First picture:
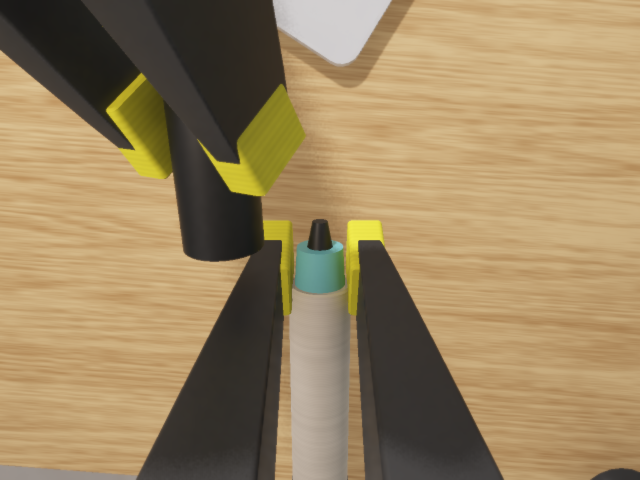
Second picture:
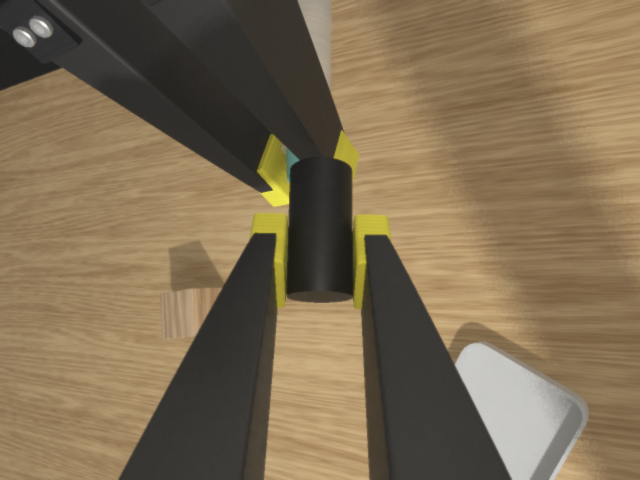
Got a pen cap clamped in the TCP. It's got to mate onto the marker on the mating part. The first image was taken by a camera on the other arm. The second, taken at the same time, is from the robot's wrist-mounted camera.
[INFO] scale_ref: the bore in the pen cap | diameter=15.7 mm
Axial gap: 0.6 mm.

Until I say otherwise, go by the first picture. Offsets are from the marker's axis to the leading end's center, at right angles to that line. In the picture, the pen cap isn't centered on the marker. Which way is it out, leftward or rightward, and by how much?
Leftward, 24.6 mm
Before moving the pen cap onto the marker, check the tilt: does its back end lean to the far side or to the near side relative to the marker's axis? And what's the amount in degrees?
near side, 2°
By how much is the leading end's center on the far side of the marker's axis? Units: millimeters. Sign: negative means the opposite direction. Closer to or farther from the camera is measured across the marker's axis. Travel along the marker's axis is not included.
-21.1
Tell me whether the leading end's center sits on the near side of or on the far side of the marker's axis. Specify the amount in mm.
near side, 21.1 mm
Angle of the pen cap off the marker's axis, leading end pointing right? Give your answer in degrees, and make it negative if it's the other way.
2
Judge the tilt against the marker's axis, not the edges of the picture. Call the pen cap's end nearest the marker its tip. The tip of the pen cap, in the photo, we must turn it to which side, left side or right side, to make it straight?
left
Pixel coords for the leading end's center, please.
(224, 246)
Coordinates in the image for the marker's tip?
(320, 221)
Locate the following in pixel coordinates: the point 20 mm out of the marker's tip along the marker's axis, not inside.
(320, 149)
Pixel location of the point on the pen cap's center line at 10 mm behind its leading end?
(220, 206)
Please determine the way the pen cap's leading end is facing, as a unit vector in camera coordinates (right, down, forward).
[0.03, 0.93, 0.36]
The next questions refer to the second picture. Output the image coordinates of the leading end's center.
(321, 169)
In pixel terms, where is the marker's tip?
(304, 199)
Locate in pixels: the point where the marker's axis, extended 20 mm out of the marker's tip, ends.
(303, 253)
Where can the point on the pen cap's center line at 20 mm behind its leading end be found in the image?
(320, 232)
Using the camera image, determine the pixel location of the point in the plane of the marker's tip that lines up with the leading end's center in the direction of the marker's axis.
(321, 168)
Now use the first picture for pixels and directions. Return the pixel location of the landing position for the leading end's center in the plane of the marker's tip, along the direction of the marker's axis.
(224, 248)
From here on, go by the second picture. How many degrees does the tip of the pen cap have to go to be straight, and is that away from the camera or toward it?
3°, toward the camera
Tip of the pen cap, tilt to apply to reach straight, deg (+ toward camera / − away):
3°
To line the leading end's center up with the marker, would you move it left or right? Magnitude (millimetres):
left, 5.4 mm
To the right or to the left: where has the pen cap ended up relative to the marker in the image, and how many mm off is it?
To the right, 5.4 mm
